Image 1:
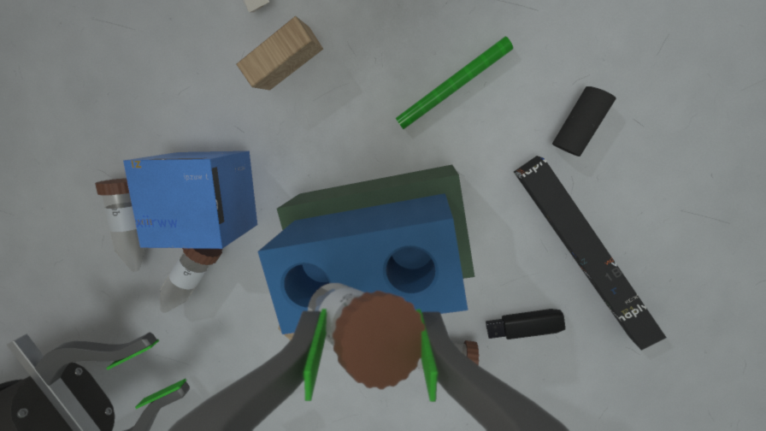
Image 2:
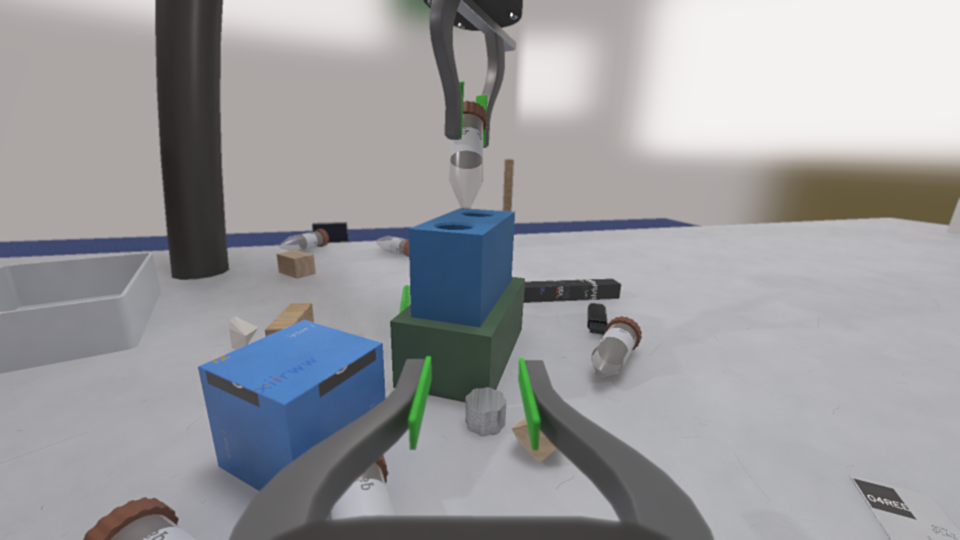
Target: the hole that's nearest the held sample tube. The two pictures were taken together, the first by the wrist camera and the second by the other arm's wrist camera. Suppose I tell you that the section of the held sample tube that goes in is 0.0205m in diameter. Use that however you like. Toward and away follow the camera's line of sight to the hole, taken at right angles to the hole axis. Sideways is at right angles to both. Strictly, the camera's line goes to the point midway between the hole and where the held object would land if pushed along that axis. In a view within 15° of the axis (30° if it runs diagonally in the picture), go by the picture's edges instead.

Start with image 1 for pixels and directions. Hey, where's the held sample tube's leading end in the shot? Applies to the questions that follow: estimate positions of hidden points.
(321, 301)
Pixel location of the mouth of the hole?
(306, 287)
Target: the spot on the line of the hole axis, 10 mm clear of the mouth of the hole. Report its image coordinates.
(299, 297)
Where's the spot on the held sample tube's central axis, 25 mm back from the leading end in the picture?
(338, 312)
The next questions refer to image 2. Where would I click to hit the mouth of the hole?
(454, 225)
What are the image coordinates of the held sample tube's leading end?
(465, 208)
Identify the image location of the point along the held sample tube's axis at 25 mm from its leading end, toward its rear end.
(466, 171)
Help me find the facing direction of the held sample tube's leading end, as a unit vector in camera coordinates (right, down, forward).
[-0.01, 0.95, -0.30]
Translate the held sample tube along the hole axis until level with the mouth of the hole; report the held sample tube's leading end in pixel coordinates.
(465, 223)
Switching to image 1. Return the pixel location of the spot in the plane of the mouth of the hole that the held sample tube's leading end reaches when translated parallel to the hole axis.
(326, 292)
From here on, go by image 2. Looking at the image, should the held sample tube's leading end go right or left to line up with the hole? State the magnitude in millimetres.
6 mm left
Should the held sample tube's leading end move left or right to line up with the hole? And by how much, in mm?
6 mm left
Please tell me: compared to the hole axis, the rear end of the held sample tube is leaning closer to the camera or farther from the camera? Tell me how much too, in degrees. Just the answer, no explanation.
34.0° farther
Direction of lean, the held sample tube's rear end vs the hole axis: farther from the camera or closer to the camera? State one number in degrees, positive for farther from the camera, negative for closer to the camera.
34.0
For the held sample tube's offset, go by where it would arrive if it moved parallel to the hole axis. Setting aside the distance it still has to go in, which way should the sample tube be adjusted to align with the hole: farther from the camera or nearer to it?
Nearer
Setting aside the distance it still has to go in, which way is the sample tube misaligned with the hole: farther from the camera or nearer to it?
Farther
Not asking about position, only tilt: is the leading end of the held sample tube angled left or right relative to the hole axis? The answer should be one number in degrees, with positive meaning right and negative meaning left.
-0.7
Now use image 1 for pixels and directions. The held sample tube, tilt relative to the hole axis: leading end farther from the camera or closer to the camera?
Farther
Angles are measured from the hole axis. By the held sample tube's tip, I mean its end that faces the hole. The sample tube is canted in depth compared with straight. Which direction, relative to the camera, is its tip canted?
Away from the camera
